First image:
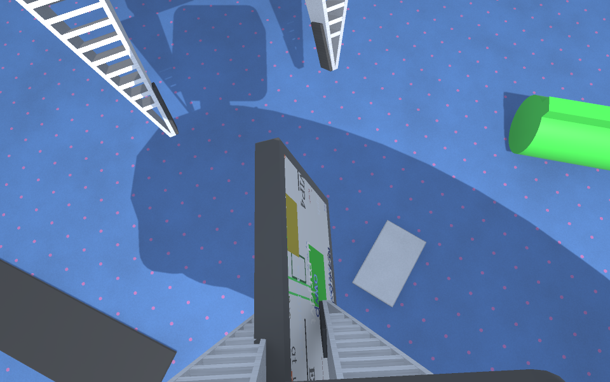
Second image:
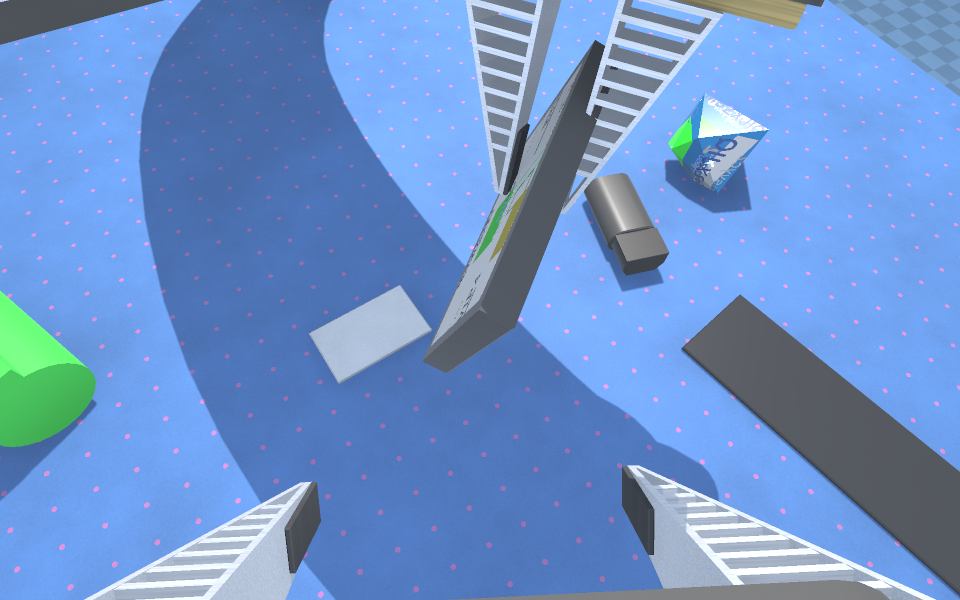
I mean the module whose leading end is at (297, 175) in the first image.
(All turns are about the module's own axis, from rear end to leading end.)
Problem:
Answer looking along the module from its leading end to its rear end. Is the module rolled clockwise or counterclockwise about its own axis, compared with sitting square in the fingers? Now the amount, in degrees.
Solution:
Clockwise, 19°
